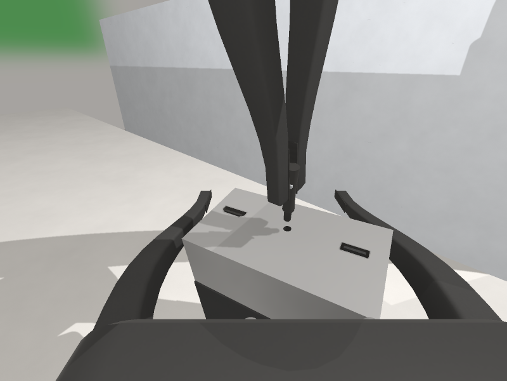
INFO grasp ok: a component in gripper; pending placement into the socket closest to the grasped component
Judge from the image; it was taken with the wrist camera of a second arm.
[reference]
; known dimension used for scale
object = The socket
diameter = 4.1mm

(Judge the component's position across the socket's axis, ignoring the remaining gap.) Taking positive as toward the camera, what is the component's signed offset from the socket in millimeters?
+1.5 mm

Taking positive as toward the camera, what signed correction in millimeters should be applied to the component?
-1.5 mm

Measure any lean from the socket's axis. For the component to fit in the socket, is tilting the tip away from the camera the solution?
No

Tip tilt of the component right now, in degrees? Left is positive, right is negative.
+4°
